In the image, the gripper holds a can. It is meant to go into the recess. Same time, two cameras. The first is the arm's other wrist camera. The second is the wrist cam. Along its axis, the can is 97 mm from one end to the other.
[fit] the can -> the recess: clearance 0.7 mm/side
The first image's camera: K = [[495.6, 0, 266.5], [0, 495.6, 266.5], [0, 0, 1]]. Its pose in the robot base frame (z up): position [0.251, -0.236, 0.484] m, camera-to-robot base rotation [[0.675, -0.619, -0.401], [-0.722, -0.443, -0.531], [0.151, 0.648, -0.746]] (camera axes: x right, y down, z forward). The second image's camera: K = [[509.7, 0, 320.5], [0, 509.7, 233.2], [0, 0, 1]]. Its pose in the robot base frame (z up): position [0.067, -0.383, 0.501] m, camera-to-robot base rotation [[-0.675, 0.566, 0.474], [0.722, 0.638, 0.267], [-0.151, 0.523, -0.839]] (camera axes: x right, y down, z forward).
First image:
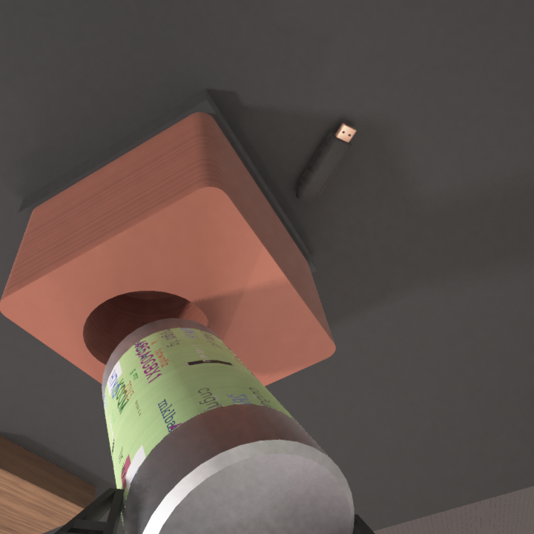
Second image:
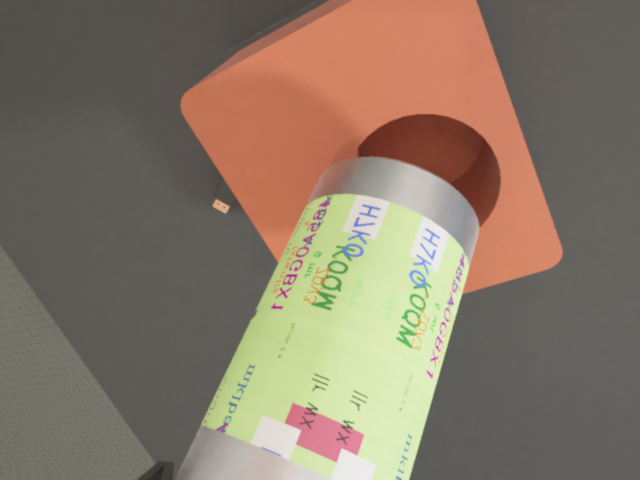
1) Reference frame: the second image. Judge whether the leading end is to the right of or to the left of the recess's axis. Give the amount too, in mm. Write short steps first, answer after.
Leading end at (396,207), recess at (421,187)
Gap along the axis ≈ 21.0 mm
Pushed straight in, it lands at (398,177)
Its miss has a component of 23.1 px left
Scale that way ≈ 2.99 px/mm
Offset = 23.1 / 2.99 = 7.7 mm
=> Left, 7.7 mm

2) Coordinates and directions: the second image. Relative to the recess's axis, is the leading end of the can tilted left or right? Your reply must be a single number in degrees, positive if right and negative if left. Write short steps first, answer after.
Leading end at (396,207)
50 mm back along its center line: (338,360)
If it were straight, that would be at (390,315)
The difference has a component of 58.0 px left
At about 4.13 px/mm, that's 58.0 / 4.13 = 14.0 mm
Its tail end leans asin(14.0 / 50) = 16° that way, so its leading end points right
=> 16

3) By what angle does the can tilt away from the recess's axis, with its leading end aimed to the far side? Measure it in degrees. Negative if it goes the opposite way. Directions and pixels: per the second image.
-28

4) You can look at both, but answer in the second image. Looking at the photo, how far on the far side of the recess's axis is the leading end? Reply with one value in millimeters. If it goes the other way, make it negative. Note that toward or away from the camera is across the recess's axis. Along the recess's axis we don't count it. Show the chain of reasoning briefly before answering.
The second image: leading end at (396,207), recess at (421,187)
The first image: leading end at (169,378), recess at (148,335)
Let g be the gap along the axis, d the offset away from the second image's camera, and s the offset to the right in the second image
s ≈ -7.7 mm
In the second image it looks 5.8 mm out along the axis: 0.44 g + 0.89 d + 0.04 s = 5.8
In the first image it looks 16.6 mm out along the axis: 0.74 g - 0.65 d + 0.17 s = 16.6
Solving: g = 21.1 mm, d = -3.6 mm
=> -3.6
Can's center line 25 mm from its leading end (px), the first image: (182,406)
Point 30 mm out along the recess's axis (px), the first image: (146,396)
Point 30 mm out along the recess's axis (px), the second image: (422,233)
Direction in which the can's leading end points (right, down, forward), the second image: [0.37, -0.82, 0.44]
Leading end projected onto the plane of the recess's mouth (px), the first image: (168,338)

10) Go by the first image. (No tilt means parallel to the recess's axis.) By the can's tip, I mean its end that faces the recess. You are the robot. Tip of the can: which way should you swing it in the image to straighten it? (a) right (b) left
a
